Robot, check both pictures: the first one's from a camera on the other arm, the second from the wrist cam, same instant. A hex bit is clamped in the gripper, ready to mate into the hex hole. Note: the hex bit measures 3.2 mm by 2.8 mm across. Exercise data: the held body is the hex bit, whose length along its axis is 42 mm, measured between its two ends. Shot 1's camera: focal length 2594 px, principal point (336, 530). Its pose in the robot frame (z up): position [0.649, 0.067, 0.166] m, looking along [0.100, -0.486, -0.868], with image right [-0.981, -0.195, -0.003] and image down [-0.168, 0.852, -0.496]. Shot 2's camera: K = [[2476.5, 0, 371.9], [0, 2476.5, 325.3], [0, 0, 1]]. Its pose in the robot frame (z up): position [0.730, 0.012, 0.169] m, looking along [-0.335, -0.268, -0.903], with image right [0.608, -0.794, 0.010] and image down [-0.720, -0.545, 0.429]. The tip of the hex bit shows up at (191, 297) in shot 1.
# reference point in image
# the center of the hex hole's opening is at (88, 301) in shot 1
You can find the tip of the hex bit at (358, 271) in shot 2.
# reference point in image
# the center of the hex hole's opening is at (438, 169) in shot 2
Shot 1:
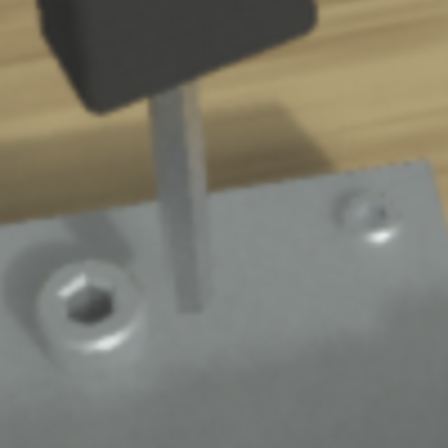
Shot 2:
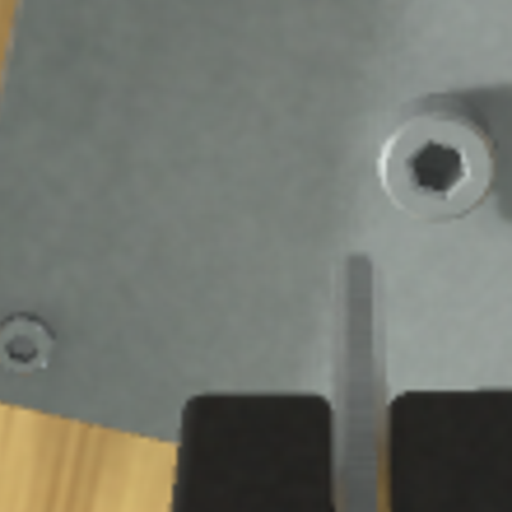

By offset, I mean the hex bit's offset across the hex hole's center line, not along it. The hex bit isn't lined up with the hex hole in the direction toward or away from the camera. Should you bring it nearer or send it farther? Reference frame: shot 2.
Nearer
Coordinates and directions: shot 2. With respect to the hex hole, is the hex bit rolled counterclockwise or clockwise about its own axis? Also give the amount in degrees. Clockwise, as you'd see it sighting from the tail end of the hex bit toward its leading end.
counterclockwise, 16°
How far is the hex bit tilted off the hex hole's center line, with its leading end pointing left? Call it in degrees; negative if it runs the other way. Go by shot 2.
0
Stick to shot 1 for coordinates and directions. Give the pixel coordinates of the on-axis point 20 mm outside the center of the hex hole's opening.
(60, 117)
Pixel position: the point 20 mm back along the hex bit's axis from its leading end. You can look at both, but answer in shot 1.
(174, 108)
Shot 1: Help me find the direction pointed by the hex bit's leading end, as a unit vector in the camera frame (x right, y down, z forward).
[0.00, 0.50, 0.87]
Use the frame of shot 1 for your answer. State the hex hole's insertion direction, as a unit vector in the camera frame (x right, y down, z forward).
[0.00, 0.50, 0.87]
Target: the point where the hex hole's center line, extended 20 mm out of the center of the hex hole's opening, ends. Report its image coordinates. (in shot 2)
(450, 298)
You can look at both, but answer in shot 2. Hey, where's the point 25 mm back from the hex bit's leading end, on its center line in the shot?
(361, 454)
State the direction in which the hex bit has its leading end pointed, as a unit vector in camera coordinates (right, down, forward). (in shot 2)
[-0.01, -0.43, 0.90]
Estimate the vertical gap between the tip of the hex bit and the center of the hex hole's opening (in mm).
3.6 mm
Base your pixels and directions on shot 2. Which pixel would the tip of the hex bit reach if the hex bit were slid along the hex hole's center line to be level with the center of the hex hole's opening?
(358, 249)
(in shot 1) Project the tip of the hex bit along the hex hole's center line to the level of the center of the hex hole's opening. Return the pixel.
(194, 327)
